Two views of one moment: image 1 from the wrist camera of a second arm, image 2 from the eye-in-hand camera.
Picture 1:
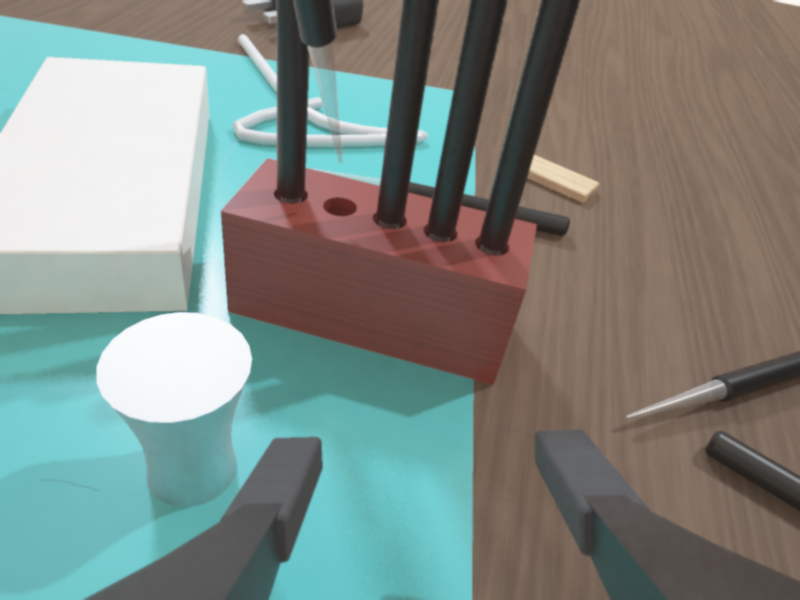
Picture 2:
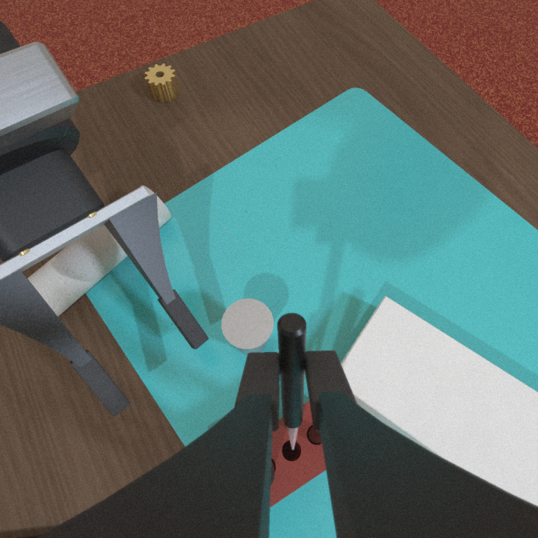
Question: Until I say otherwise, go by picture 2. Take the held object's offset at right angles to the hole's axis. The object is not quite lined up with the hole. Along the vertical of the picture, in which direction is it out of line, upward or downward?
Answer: Upward

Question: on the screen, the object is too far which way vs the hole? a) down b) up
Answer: b

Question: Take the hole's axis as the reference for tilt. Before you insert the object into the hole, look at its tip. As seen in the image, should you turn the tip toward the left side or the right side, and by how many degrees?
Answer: The left side, 2 degrees

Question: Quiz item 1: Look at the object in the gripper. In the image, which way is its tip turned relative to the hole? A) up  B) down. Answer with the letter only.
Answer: B

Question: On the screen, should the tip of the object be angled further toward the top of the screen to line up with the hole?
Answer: Yes
